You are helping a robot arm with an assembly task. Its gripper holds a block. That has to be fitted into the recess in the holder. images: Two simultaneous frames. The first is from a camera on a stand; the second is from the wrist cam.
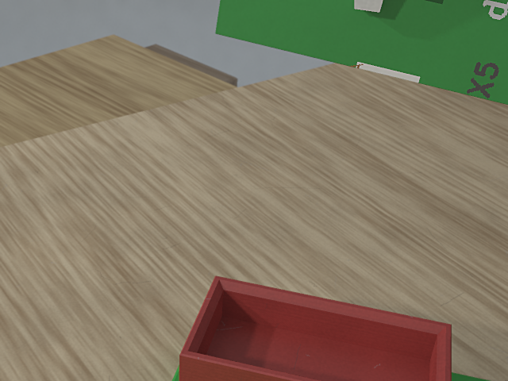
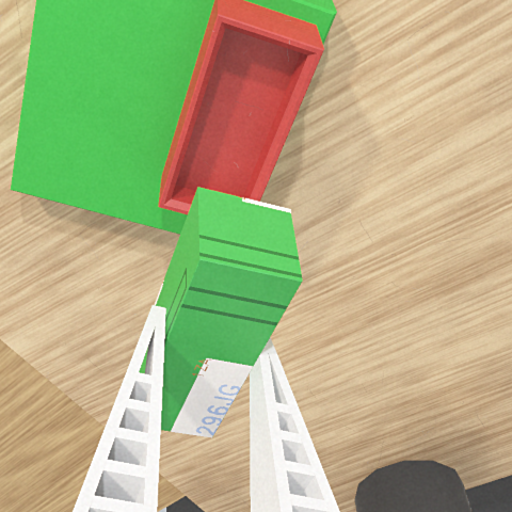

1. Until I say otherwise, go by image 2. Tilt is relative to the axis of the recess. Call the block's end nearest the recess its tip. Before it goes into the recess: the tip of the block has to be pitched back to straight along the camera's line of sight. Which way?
Away from the lens

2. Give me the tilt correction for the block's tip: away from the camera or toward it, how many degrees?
Away from the camera, 5.9°

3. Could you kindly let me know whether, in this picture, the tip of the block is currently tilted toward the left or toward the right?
The tip is tilted toward the left.

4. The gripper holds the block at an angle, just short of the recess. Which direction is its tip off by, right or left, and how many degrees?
Left, 1.6 degrees

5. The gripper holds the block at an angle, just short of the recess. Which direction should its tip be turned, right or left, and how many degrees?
Right, 1.6 degrees

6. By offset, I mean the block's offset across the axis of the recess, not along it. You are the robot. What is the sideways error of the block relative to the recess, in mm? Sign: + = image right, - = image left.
-9.1 mm

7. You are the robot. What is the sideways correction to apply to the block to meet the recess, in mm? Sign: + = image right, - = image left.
+9.1 mm

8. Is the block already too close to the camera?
Yes
